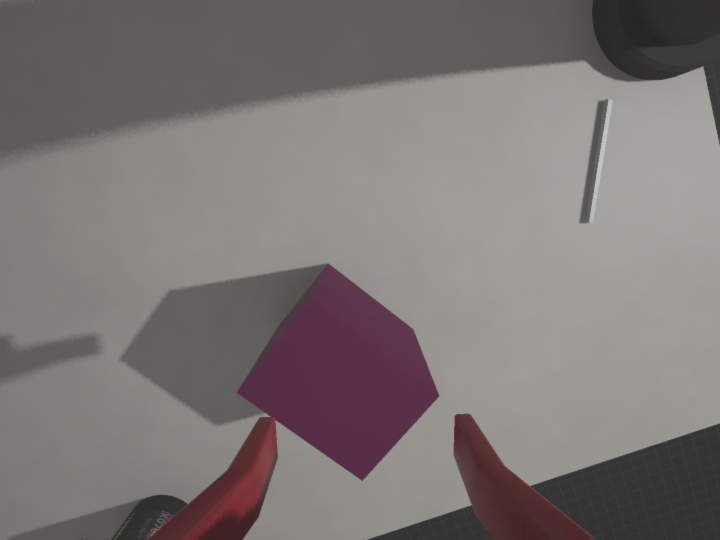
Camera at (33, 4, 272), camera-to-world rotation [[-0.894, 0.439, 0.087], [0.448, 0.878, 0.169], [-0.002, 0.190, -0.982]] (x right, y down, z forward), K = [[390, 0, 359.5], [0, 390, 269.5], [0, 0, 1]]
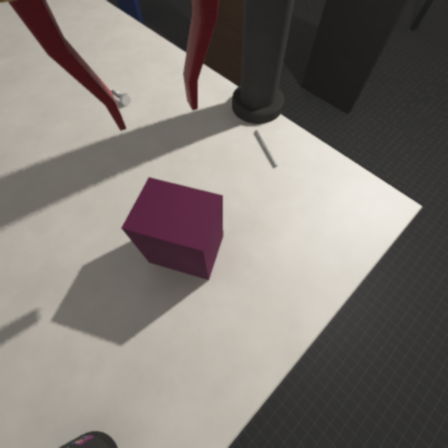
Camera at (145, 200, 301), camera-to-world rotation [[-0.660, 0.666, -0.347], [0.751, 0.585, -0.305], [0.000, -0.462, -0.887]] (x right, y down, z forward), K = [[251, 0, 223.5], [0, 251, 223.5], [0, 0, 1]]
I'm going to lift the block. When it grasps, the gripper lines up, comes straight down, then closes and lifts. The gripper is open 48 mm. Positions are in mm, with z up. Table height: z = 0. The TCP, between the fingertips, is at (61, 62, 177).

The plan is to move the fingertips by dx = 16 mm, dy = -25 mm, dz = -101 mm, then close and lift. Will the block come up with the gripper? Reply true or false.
false
